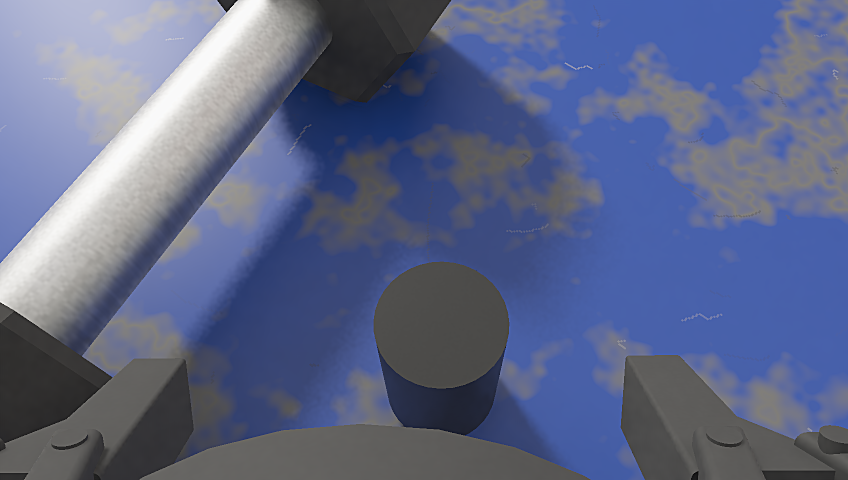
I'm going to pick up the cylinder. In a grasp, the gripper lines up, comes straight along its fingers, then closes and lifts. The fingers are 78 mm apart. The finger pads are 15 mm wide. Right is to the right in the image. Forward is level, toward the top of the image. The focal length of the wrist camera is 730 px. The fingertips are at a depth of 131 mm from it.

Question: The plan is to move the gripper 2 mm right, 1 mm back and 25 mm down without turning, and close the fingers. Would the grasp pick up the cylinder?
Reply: No.

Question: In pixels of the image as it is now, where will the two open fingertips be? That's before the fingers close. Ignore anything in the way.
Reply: [234, 436] and [606, 434]

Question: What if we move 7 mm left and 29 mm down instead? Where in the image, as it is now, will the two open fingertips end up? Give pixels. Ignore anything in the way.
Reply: [197, 435] and [559, 433]

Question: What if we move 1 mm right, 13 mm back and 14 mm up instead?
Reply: [155, 454] and [660, 452]

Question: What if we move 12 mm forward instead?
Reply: [199, 335] and [614, 332]

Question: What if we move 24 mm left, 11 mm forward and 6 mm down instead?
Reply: [84, 350] and [482, 348]

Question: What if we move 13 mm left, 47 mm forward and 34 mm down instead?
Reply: [208, 251] and [516, 249]

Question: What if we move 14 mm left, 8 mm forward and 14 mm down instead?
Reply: [148, 377] and [533, 375]
